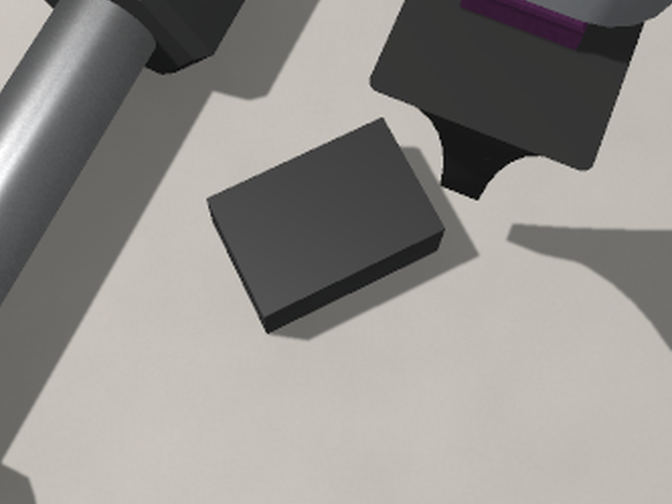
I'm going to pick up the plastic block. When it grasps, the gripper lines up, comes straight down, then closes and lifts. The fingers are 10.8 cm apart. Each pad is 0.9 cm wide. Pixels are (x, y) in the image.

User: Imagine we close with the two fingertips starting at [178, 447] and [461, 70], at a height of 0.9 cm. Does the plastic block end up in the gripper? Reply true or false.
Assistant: true
